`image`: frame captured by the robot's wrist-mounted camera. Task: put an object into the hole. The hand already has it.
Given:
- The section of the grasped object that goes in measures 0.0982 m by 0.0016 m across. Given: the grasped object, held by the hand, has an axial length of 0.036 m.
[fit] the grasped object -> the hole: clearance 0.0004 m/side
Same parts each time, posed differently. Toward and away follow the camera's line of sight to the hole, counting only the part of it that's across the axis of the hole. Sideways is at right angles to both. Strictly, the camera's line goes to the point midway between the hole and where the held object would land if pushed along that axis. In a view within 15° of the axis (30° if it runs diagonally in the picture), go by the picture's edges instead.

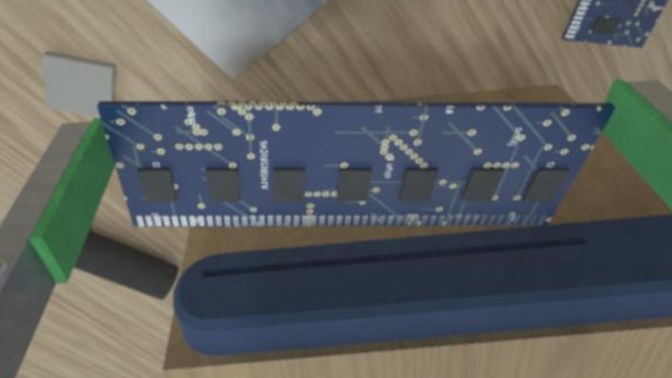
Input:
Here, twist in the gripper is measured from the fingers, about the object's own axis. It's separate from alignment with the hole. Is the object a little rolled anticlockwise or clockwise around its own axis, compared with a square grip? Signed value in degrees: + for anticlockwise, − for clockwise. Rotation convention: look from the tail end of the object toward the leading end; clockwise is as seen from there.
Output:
0

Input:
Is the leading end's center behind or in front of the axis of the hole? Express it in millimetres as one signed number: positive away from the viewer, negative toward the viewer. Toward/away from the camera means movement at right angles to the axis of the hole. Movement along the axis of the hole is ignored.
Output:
-4

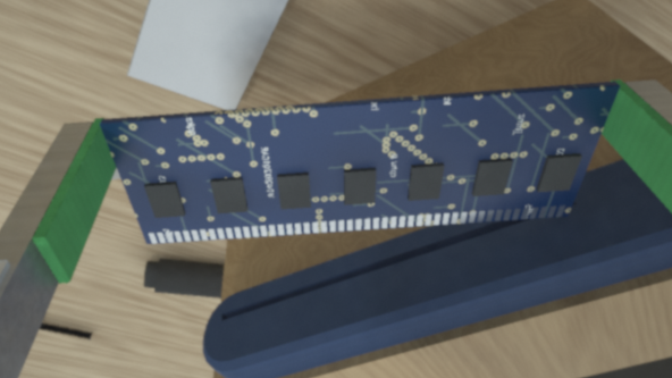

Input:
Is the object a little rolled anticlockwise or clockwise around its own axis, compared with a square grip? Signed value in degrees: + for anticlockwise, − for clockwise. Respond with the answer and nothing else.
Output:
0

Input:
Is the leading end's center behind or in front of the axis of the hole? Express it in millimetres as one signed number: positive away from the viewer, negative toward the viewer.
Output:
-3

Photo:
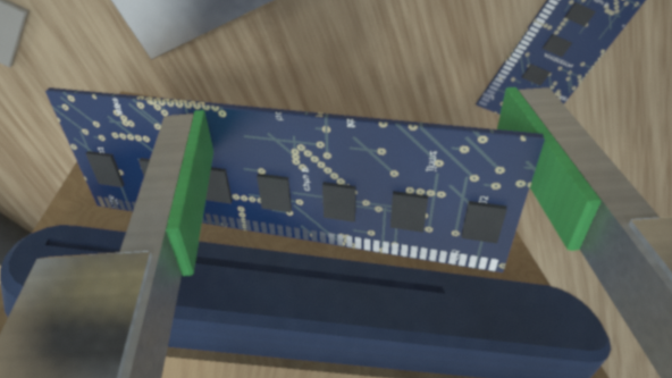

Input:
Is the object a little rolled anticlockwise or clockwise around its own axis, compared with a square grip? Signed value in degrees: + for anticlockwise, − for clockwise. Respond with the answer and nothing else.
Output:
-16

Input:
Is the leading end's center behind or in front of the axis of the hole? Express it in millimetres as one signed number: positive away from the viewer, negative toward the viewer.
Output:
1

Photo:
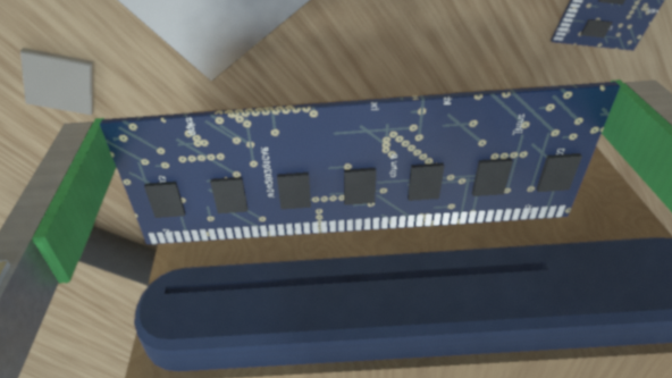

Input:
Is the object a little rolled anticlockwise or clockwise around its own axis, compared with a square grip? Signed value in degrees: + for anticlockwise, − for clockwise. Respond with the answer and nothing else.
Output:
0

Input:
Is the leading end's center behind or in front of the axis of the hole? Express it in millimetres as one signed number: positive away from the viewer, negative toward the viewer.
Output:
0
